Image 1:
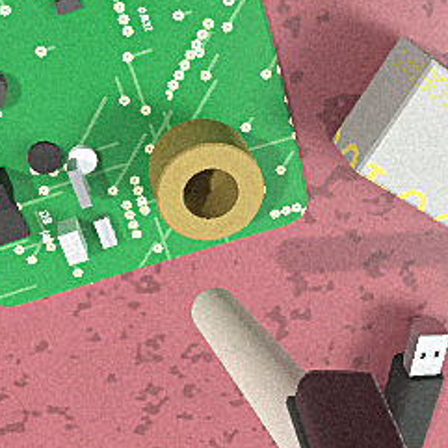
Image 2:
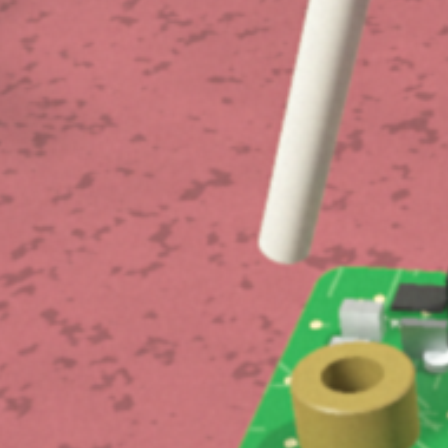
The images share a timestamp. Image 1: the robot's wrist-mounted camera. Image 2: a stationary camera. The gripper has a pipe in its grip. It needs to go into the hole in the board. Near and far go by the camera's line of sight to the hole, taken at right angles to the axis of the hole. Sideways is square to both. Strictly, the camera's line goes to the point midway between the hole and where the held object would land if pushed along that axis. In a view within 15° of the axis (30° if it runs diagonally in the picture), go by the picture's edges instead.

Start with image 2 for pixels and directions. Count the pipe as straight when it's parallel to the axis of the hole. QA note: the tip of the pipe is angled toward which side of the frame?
Left
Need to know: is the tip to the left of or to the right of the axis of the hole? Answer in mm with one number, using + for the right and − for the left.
-8
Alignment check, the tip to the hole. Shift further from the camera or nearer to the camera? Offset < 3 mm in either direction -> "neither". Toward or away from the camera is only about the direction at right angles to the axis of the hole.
nearer
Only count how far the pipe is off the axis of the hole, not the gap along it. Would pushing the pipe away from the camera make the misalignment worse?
Yes
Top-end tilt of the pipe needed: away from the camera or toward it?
The top end needs tilting 14° away from the camera.
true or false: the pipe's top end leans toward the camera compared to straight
true
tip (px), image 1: [215, 310]
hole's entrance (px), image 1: [210, 194]
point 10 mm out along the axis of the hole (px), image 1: [221, 221]
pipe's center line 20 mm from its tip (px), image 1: [245, 347]
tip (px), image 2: [284, 245]
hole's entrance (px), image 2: [352, 374]
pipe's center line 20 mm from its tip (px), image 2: [306, 150]
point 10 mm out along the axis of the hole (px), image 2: [346, 323]
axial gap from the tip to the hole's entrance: 20 mm
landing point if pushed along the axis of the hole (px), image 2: [299, 351]
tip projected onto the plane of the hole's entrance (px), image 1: [195, 248]
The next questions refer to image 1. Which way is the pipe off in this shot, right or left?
It's off to the left.
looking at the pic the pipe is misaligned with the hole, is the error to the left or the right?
to the left
